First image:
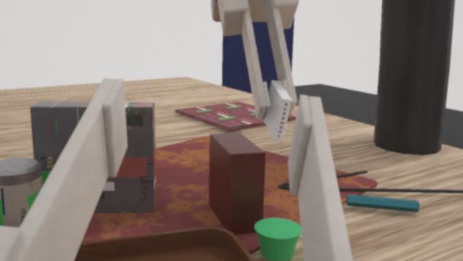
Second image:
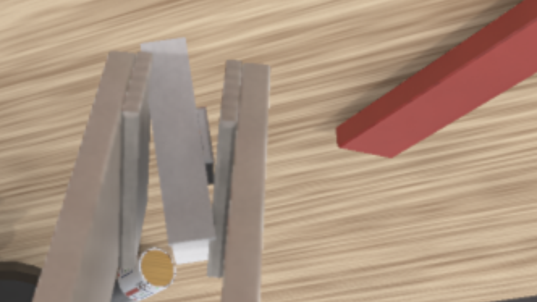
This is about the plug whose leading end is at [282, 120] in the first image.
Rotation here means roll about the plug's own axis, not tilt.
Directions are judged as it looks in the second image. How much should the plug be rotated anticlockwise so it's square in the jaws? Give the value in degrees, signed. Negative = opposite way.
-14.0
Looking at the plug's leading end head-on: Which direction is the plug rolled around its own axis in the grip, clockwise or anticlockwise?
clockwise
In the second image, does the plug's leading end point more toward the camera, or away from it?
away
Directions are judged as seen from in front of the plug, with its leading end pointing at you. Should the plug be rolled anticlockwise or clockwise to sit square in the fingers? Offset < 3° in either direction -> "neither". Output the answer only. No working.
anticlockwise
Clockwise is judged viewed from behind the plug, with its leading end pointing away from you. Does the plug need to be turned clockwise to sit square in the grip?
yes
